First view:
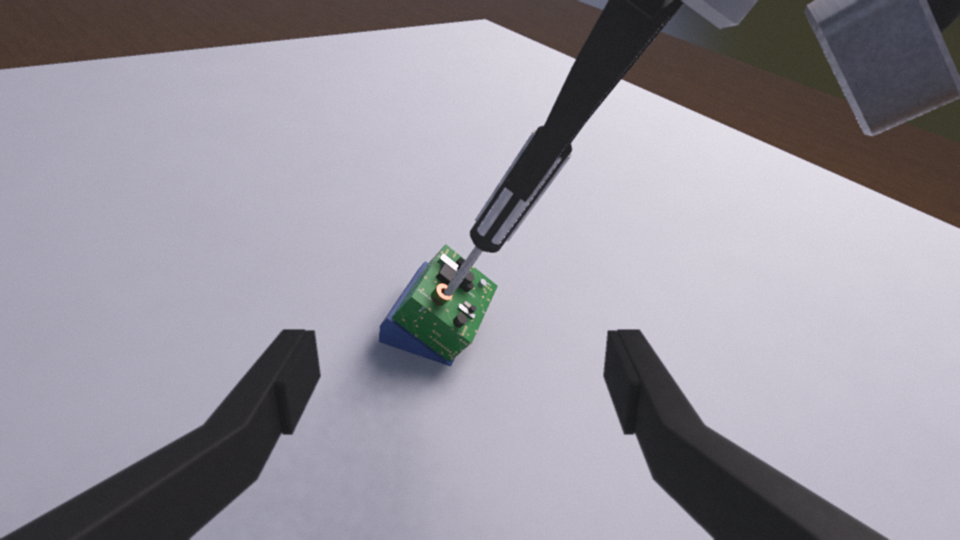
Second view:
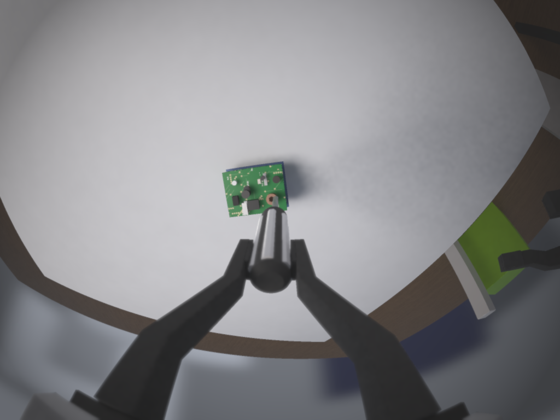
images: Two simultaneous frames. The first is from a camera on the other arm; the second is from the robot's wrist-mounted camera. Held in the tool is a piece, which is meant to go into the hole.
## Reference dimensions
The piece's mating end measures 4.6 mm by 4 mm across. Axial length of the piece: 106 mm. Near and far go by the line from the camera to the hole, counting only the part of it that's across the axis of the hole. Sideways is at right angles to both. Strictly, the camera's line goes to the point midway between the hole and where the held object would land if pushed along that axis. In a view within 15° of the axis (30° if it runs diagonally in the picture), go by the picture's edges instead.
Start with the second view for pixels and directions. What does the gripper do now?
Tilt the piece's rear end 8° toward the top of the picture, pivoting on its tip. Twist it 7° counterclockwise, as seen from its rear end. Move the piece 3.4 mm left and 1.6 mm toward the bottom of the picture. Then push it straight in.
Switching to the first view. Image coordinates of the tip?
(447, 293)
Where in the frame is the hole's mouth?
(444, 291)
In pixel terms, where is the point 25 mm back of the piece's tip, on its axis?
(468, 263)
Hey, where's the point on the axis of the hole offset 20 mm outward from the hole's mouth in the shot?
(465, 271)
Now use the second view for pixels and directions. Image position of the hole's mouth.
(271, 199)
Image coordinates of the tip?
(275, 198)
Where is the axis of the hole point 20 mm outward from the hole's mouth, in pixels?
(270, 204)
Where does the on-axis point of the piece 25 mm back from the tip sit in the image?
(274, 209)
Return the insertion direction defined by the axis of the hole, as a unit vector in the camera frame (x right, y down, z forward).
[0.01, -0.25, 0.97]
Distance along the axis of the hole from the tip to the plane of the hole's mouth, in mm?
3.5 mm
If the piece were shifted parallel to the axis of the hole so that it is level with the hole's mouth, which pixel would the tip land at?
(275, 197)
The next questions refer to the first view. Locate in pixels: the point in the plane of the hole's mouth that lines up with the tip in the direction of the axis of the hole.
(444, 297)
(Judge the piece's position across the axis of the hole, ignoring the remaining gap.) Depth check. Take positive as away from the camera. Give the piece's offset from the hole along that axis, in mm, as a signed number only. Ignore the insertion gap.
-3.3
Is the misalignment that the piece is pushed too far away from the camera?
No
